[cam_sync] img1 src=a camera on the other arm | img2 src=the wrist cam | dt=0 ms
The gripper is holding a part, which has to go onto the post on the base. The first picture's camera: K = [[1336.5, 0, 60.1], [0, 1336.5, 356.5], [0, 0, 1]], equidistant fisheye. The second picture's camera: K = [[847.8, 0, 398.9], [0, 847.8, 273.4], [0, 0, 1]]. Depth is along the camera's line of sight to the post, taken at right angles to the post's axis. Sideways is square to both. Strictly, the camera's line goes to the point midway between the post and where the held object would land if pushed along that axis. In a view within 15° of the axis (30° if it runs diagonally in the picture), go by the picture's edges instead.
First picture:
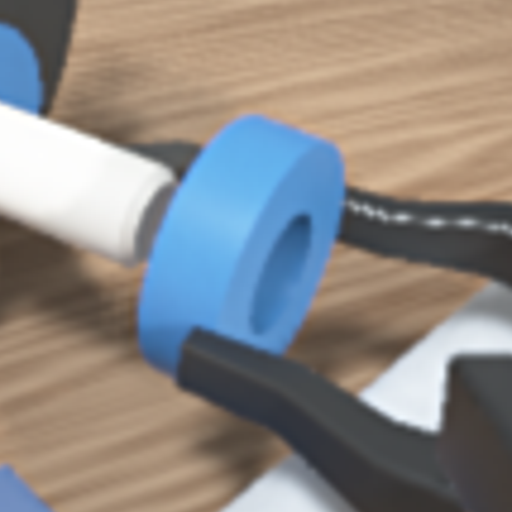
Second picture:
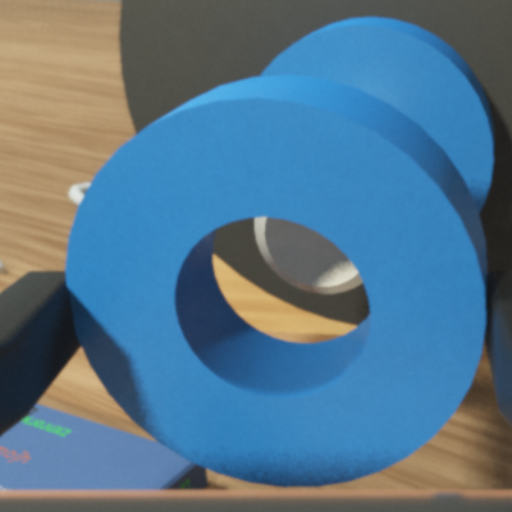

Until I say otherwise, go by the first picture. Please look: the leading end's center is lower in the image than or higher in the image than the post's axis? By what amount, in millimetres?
0.0 mm

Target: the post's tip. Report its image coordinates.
(157, 222)

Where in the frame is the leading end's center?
(211, 244)

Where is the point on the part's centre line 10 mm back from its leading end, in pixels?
(259, 264)

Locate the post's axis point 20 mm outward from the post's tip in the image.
(252, 261)

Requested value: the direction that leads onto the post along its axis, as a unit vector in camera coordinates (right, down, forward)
[-0.82, -0.39, 0.42]

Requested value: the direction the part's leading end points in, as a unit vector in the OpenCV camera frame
[-0.82, -0.39, 0.41]

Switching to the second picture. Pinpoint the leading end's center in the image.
(298, 264)

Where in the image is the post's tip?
(318, 236)

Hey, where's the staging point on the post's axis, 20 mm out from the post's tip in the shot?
(285, 291)

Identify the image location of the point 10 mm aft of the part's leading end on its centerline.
(280, 295)

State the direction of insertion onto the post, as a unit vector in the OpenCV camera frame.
[0.11, -0.38, 0.92]

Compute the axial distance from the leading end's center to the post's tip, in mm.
11.6 mm

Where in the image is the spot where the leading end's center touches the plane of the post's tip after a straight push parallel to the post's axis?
(316, 235)

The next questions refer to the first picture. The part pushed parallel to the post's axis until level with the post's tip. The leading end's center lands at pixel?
(156, 221)
